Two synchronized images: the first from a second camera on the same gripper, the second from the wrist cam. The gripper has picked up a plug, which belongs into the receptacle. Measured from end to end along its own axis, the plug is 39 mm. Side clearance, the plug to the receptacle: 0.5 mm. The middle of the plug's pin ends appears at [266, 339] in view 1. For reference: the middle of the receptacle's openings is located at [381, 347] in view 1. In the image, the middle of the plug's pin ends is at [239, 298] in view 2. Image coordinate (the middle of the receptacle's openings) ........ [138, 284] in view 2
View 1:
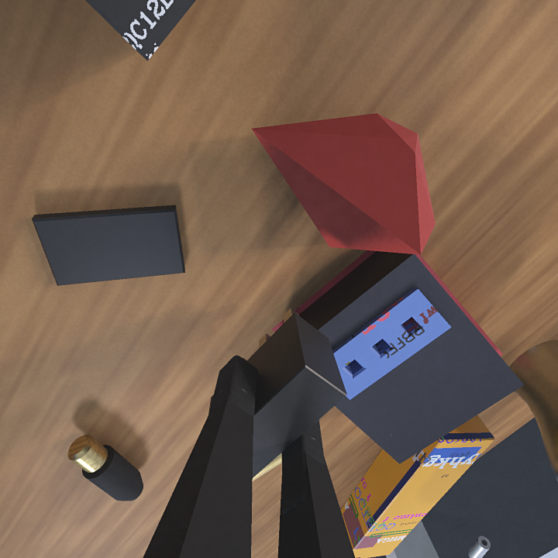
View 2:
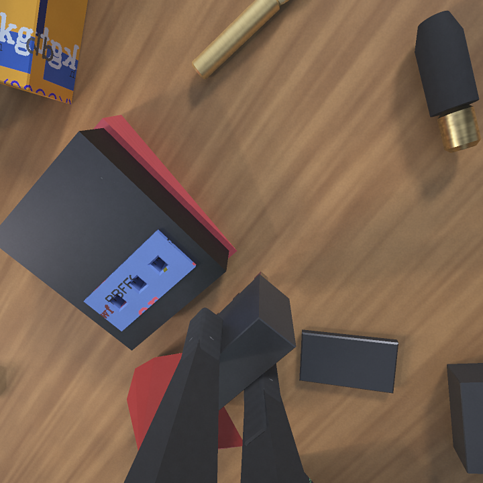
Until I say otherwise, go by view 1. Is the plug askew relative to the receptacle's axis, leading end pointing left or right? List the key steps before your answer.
Leading end at [266, 339]
30 mm back along its center line: [270, 403]
If it were straight, that would be at [265, 402]
The difference has a component of 4.3 px right
At about 3.89 px/mm, that's 4.3 / 3.89 = 1.1 mm
Its back end leans asin(1.1 / 30) = 2° that way, so its leading end points left
So: Left

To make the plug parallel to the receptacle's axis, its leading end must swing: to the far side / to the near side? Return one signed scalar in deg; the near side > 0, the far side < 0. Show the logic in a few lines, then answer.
Leading end at [266, 339]
30 mm back along its center line: [270, 403]
If it were straight, that would be at [265, 402]
The difference has a component of 2.2 px to the far side
At about 3.19 px/mm, that's 2.2 / 3.19 = 0.7 mm
Its back end leans asin(0.7 / 30) = 1° that way, so its leading end points to the near side
So: -1

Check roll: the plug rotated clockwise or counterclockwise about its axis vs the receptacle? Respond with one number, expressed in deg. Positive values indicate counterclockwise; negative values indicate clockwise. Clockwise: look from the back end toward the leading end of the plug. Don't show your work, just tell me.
+6

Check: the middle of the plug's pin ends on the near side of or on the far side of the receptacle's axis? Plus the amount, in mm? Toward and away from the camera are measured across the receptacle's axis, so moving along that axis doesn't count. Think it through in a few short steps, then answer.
View 1: leading end at [266, 339], receptacle at [381, 347]
View 2: leading end at [239, 298], receptacle at [138, 284]
Let g be the gap along the axis, d the offset away from view 1's camera, and s the offset to the right in view 1
s ≈ -36.4 mm
In view 1 it looks -16.8 mm out along the axis: 0.59 g + 0.79 d + 0.18 s = -16.8
In view 2 it looks -13.8 mm out along the axis: 0.56 g - 0.55 d + 0.62 s = -13.8
Solving: g = 1.7 mm, d = -14.2 mm
So: 14.2 mm to the near side
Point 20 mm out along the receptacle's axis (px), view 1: [400, 386]
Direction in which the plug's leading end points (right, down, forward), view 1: [-0.06, -0.40, 0.92]
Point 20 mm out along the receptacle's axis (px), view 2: [118, 315]
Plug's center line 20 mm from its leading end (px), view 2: [235, 330]
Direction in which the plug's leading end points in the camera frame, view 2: [0.06, -0.36, 0.93]
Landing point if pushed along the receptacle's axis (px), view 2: [239, 296]
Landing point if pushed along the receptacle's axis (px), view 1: [266, 337]
